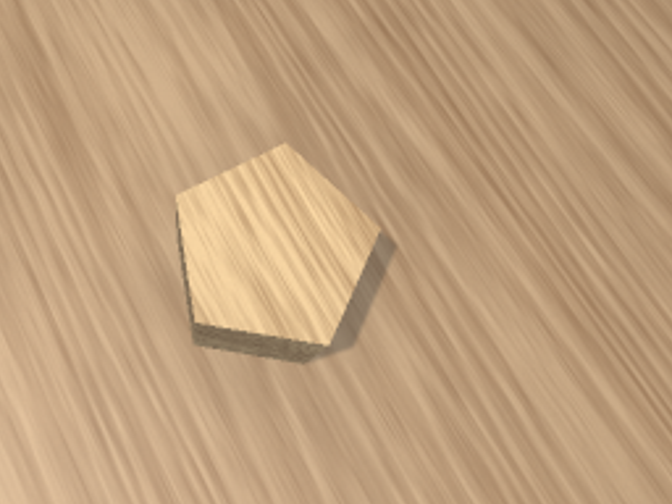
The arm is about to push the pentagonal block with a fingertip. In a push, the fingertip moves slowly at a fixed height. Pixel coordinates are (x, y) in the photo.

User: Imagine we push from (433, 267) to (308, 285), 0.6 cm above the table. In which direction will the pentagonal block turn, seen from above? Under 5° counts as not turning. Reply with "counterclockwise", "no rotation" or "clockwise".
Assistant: no rotation
